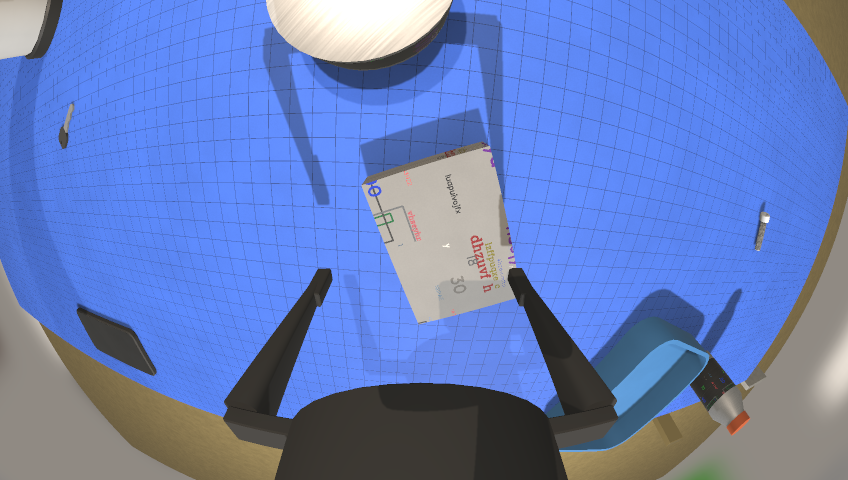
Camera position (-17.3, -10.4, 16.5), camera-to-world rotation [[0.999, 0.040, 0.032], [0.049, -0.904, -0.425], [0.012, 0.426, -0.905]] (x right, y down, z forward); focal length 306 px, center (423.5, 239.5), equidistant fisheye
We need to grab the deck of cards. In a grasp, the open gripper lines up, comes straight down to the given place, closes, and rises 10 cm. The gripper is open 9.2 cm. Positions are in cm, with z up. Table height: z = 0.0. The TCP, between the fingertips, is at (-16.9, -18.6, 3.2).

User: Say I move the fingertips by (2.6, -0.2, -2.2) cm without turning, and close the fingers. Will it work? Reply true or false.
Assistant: true
